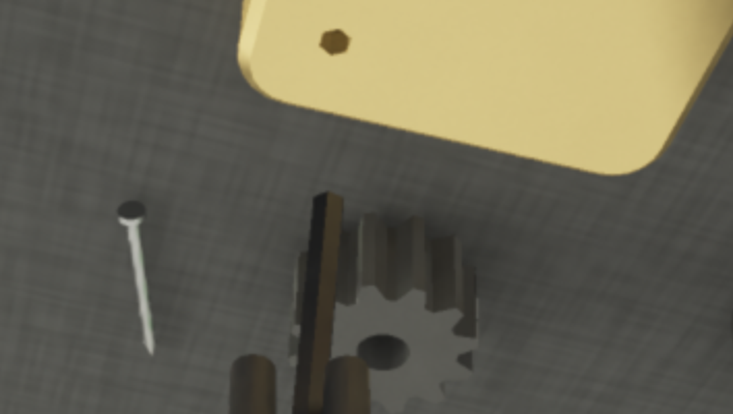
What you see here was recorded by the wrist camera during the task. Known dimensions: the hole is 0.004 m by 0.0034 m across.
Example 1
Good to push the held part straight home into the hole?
Not yet. Swing the held part's tail end 2.1 deg right and 5.8 deg closer to the camera, pivoting on its tip. Twist it 15.9 deg clockwise, as seen from its tail end. Then guide it straight in.
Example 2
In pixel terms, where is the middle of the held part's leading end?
[328, 201]
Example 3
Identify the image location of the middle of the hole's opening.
[335, 42]
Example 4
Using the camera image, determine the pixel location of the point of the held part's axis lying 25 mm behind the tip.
[310, 397]
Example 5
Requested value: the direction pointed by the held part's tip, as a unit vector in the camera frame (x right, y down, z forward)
[0.08, -0.84, 0.54]
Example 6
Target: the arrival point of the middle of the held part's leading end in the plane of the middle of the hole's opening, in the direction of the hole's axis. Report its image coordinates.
[335, 45]
